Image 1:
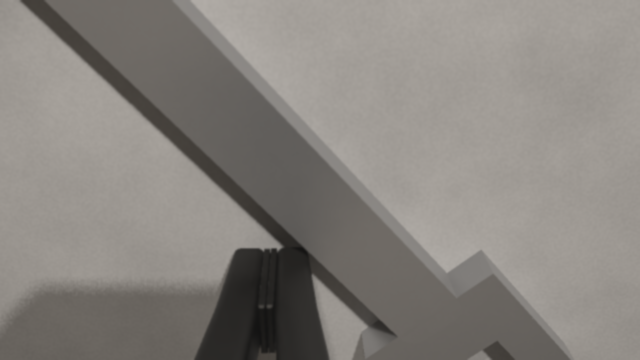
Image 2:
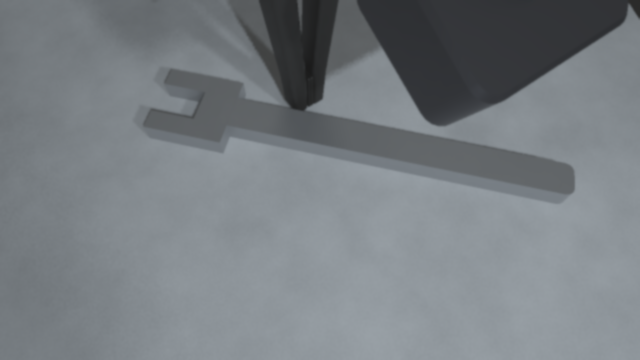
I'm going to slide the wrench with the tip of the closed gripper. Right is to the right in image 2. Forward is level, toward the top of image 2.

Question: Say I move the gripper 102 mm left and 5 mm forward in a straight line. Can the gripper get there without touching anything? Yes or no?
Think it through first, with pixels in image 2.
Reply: Path of the gripper's tip: [304, 98] to [132, 90]
Height above the table: 5 mm to 5 mm
After 13 mm, a finger hits the wrench at [272, 105].
Answer: No
